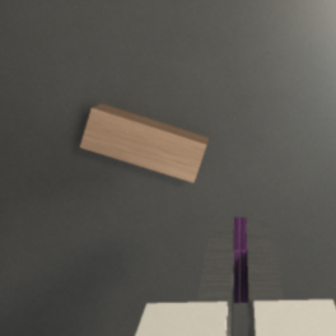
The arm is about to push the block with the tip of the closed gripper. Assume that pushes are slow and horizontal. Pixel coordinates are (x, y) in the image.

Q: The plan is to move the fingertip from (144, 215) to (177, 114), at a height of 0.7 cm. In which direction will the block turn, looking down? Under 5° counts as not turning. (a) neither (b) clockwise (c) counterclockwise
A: c
